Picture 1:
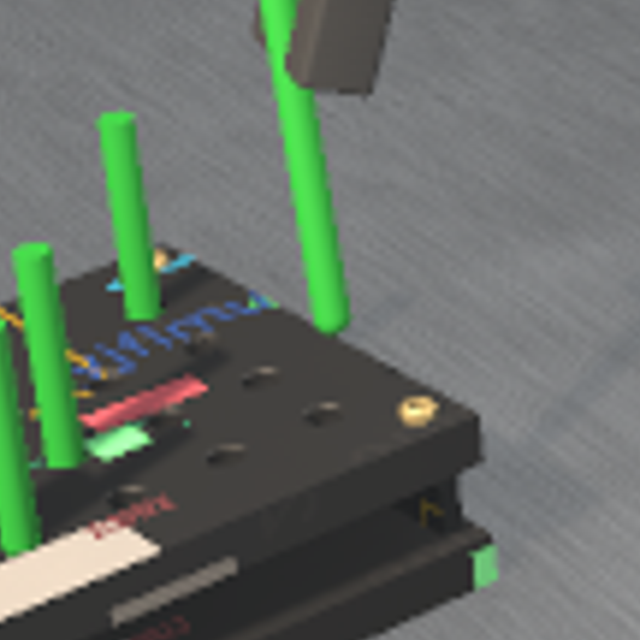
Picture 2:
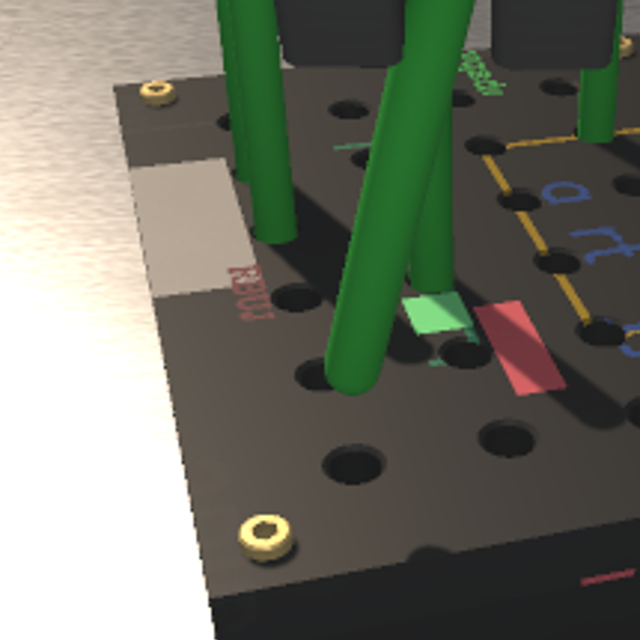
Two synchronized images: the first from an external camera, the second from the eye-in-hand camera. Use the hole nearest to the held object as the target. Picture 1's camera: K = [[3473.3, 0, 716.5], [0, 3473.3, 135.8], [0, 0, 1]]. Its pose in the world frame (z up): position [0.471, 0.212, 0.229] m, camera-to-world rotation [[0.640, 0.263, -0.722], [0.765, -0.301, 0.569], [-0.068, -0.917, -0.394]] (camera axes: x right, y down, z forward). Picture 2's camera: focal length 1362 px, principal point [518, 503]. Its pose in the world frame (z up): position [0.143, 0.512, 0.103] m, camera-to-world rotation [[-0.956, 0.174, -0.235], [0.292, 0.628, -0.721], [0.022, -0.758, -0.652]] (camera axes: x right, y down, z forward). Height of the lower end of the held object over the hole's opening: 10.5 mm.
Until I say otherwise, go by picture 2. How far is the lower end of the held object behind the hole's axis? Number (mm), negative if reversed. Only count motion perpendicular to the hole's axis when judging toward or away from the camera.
-3
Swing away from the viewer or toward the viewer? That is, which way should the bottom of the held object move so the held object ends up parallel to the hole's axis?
Toward
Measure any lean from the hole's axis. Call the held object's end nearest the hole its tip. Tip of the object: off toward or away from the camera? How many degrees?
Away, 3.0°
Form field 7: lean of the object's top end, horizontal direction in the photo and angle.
Right, 13.8°
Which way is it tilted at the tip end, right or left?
left
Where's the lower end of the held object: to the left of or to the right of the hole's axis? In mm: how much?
0 mm
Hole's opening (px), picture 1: [323, 414]
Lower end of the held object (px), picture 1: [335, 334]
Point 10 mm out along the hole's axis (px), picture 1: [314, 344]
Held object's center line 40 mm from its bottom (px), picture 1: [283, 26]
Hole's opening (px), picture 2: [354, 464]
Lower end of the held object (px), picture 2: [347, 388]
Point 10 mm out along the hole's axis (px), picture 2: [348, 374]
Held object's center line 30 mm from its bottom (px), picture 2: [425, 59]
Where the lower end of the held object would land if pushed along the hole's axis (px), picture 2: [354, 484]
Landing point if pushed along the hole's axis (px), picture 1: [344, 408]
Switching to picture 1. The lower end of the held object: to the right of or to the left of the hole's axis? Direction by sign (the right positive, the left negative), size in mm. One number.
3
